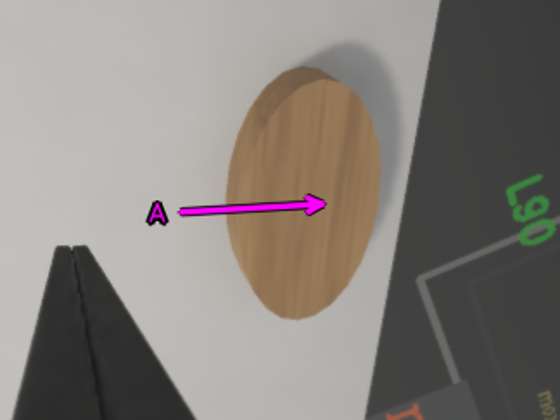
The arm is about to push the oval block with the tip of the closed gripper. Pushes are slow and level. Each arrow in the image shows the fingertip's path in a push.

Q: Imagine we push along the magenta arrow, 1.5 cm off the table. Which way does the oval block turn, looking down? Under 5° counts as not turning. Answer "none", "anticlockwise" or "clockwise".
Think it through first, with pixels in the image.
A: The push goes from [181, 212] to [321, 204].
In the image, it goes mostly right.
The center of mass is at [299, 199]. Projected to the push's height, it's at [305, 205].
The push's line passes through the center of mass.
Pushing right, through the center of mass, slides it with almost no turn.
Answer: none
